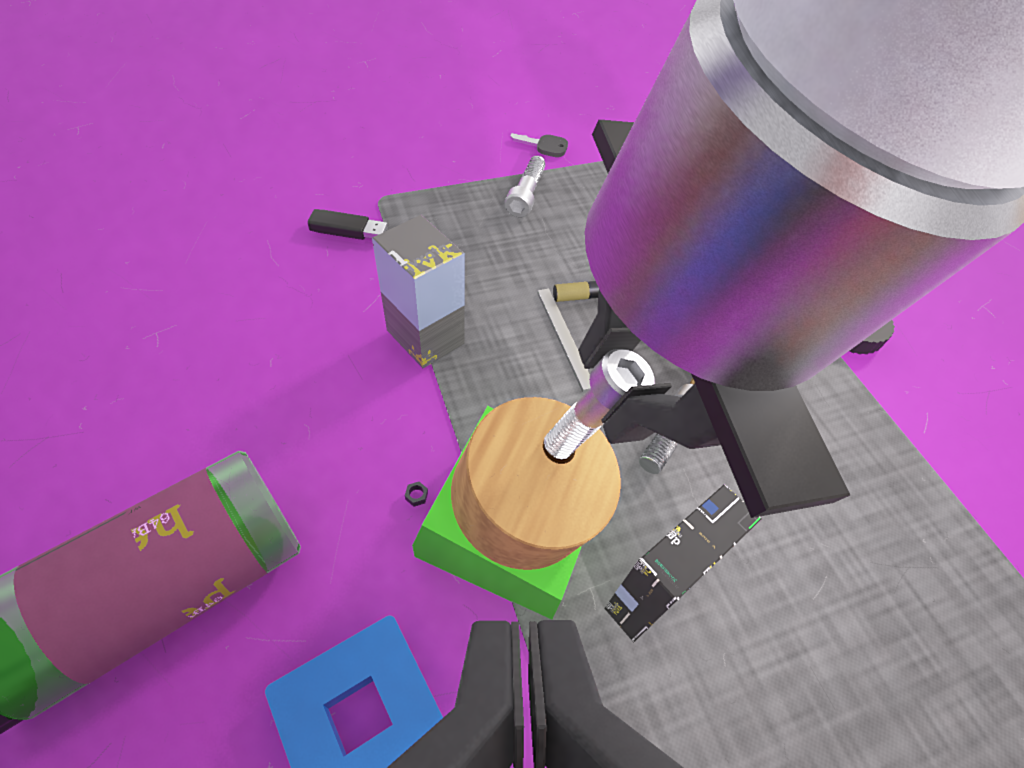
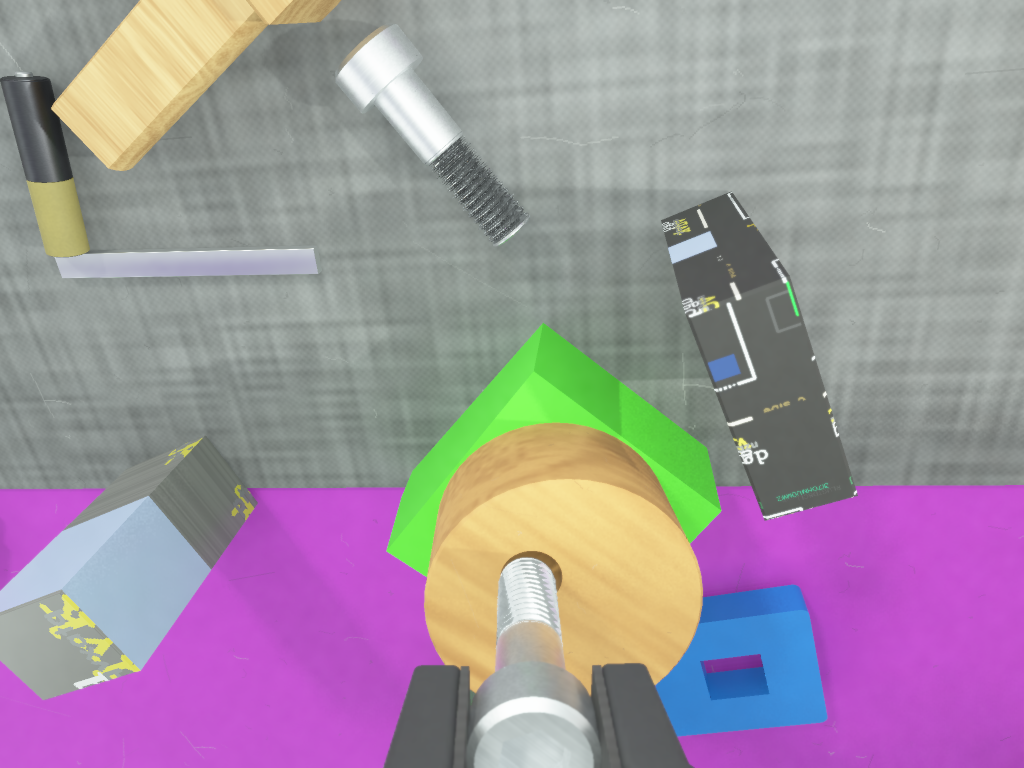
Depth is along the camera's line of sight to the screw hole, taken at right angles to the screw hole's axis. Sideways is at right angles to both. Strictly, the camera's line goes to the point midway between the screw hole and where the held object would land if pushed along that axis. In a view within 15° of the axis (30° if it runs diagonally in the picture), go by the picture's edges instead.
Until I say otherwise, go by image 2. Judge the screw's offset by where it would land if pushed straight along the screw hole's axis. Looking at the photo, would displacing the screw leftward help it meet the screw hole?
No
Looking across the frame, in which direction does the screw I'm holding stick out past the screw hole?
To the left.
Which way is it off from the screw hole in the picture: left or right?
Left
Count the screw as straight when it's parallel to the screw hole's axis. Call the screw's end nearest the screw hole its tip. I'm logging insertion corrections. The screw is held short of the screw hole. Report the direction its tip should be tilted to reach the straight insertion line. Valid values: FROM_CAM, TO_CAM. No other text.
TO_CAM
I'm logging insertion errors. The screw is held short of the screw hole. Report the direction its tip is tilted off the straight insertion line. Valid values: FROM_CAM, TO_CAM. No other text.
FROM_CAM
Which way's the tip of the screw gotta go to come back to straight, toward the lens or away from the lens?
Toward
